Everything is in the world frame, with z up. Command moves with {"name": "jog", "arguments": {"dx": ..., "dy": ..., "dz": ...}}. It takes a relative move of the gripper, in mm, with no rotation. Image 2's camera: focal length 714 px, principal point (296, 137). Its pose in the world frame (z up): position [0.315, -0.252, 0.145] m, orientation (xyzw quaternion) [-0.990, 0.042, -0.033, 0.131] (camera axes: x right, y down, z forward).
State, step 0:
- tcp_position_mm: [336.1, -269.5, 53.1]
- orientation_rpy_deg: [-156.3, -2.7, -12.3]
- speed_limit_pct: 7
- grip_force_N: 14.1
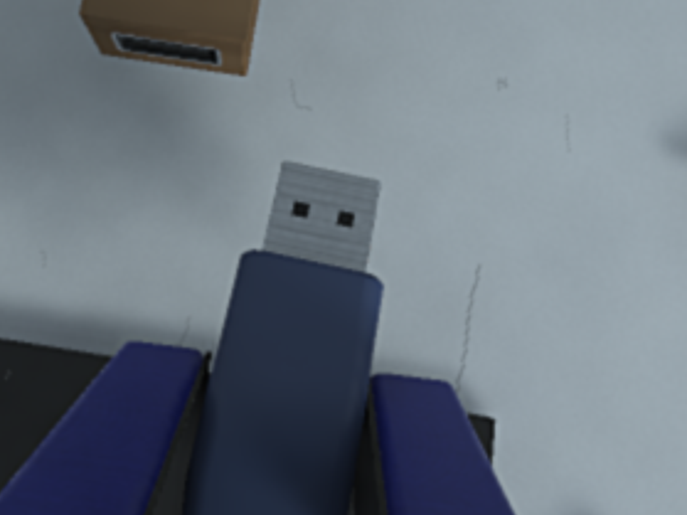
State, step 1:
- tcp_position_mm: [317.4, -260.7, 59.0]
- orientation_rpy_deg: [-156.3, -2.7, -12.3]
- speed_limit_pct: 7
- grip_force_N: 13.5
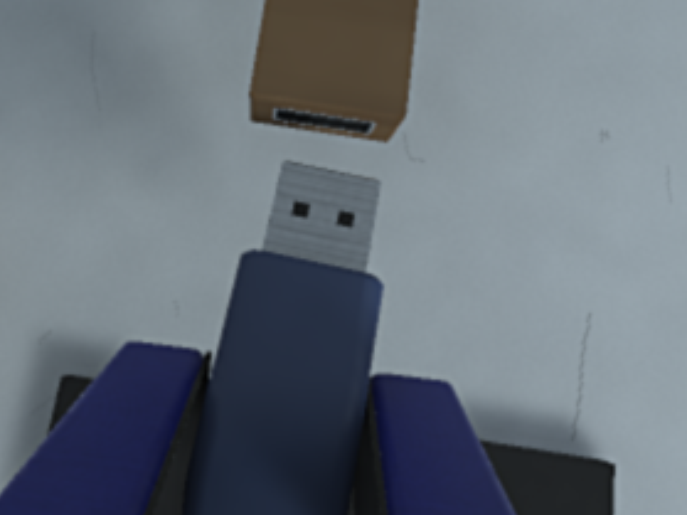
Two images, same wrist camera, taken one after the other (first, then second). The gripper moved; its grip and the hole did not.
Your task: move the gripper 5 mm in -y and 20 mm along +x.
{"name": "jog", "arguments": {"dx": 20.0, "dy": -5.0, "dz": 0.0}}
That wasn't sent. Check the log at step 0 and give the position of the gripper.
[336.1, -269.5, 53.1]
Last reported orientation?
[-156.3, -2.7, -12.3]
